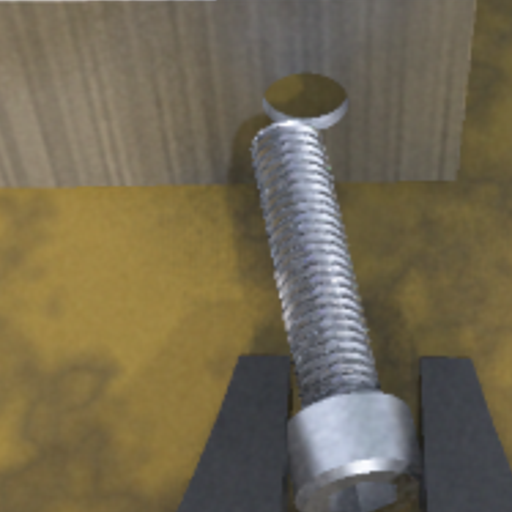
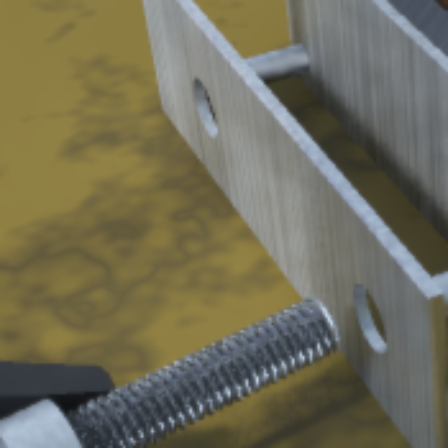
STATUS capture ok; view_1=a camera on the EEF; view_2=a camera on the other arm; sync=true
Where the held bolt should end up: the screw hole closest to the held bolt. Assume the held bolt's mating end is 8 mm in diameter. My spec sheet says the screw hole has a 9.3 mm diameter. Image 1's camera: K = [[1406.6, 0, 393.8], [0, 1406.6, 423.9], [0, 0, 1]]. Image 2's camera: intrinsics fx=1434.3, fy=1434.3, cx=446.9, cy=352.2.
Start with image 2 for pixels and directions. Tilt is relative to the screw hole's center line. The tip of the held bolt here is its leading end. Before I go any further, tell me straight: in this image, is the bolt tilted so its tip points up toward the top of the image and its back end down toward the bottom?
Yes
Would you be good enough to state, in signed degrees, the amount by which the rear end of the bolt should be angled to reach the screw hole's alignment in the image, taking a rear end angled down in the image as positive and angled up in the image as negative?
-5.9°
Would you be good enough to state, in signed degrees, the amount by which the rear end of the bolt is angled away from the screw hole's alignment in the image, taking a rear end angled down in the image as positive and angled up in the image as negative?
+5.9°
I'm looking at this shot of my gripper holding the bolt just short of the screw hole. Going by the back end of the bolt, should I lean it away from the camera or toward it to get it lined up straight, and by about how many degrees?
Away from the camera, 6.8°
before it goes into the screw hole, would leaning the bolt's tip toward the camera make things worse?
no
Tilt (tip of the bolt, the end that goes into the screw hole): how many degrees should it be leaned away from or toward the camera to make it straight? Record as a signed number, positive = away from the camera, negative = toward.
-6.8°
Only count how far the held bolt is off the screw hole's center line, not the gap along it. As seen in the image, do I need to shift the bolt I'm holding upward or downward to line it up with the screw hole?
downward
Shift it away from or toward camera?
Toward
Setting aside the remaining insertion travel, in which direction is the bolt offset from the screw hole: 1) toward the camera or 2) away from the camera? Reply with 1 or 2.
2
